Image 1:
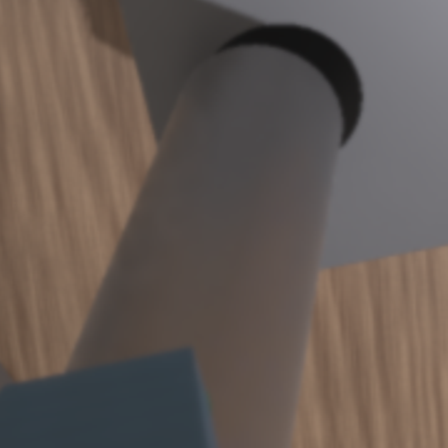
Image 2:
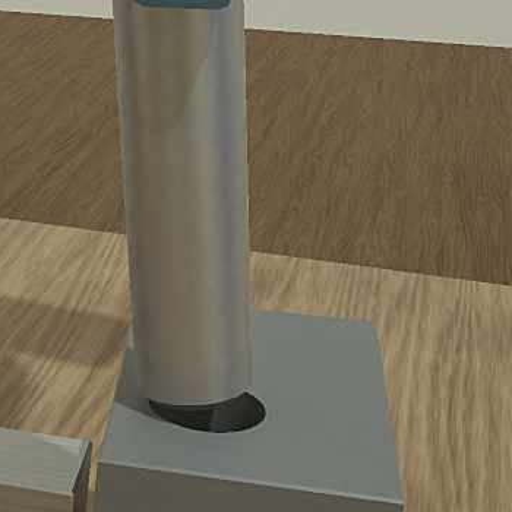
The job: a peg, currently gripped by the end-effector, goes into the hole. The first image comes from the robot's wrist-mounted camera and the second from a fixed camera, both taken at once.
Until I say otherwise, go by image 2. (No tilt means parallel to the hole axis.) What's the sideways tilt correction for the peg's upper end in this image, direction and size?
Right, 9°
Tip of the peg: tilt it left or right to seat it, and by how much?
Left by 9°
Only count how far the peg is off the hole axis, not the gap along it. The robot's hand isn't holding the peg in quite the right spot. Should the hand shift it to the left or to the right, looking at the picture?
It should shift it to the right.
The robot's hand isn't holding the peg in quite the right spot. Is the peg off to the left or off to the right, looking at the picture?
It's off to the left.
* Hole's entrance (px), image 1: (280, 99)
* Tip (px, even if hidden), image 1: (261, 114)
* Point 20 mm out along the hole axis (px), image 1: (286, 176)
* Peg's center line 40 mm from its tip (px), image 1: (206, 304)
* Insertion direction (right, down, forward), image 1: [-0.01, -0.34, 0.94]
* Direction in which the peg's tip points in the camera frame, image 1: [0.14, -0.36, 0.92]
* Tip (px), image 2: (193, 391)
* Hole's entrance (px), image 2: (206, 405)
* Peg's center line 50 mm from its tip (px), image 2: (182, 115)
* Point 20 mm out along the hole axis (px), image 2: (221, 302)
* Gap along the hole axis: 3 mm
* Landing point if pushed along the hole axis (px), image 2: (191, 404)
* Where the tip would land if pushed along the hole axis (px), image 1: (260, 104)
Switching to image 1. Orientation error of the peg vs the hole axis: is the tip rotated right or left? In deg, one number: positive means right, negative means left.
9
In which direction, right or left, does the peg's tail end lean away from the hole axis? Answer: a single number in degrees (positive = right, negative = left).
-9
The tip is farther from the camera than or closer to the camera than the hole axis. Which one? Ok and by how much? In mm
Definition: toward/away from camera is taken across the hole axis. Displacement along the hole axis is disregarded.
Farther, 1 mm
